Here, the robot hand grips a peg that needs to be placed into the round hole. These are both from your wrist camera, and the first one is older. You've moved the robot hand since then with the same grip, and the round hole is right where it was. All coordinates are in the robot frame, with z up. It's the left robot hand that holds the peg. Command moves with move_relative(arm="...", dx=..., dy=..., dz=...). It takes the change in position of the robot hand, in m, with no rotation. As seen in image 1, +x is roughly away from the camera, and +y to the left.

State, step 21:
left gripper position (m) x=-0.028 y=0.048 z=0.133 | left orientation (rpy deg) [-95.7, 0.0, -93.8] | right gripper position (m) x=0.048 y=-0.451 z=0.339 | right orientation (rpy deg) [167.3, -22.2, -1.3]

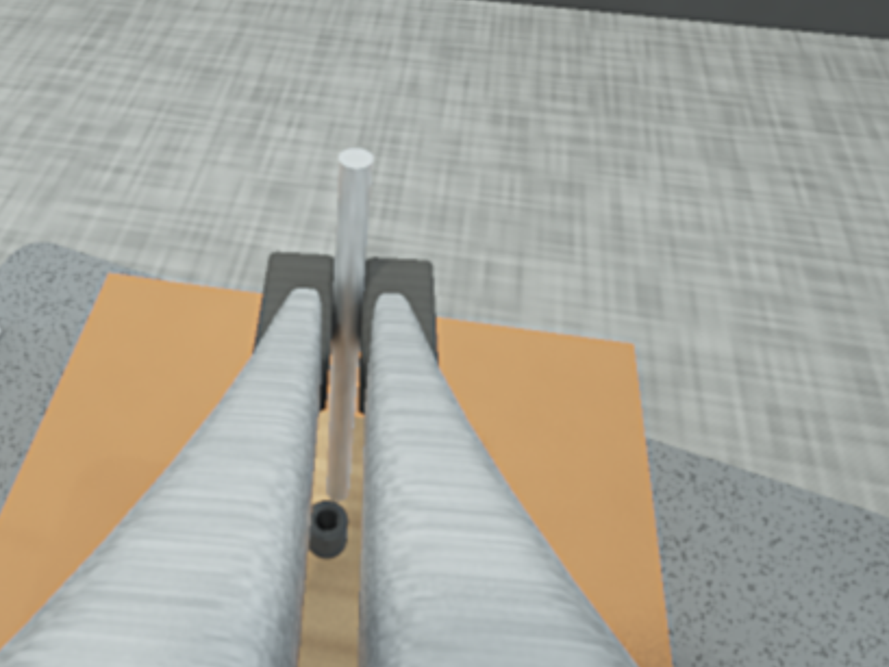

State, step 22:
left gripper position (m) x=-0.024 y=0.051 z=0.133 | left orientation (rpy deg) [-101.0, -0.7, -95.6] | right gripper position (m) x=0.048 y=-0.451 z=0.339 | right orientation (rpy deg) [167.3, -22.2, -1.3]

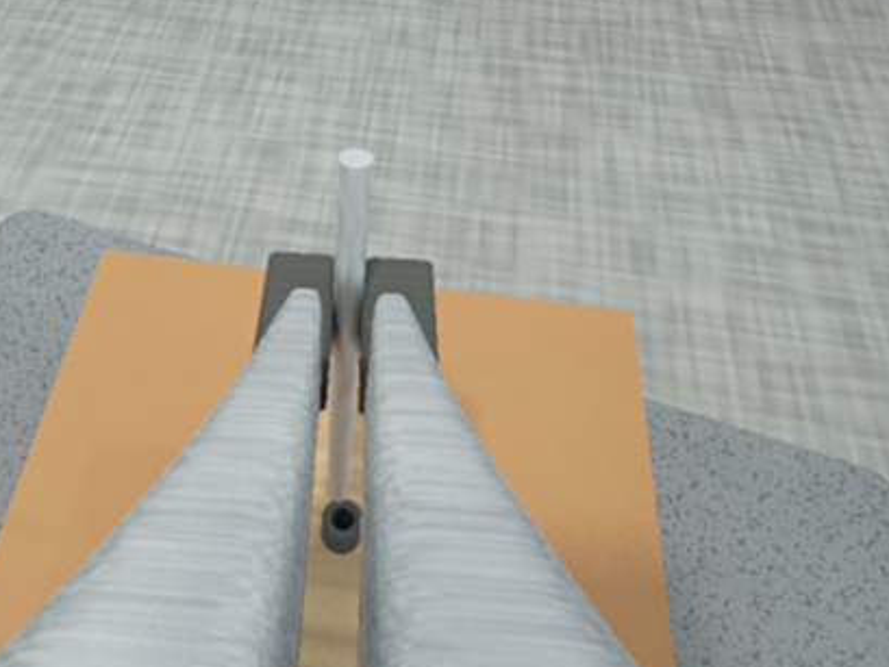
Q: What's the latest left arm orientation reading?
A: [-101.0, -0.7, -95.6]
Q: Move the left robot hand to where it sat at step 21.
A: move_relative(arm="left", dx=-0.004, dy=-0.003, dz=0.000)
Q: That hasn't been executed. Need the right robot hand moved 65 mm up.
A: move_relative(arm="right", dx=0.000, dy=0.000, dz=0.065)
